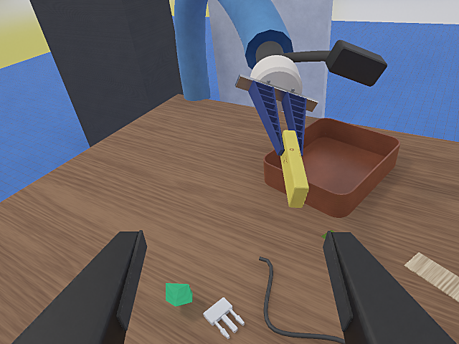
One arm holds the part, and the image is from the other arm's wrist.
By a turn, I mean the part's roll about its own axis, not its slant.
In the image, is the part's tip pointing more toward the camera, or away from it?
Toward

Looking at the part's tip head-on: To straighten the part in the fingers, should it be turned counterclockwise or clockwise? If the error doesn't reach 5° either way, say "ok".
Clockwise

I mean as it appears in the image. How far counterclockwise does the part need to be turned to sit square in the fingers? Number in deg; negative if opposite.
-16
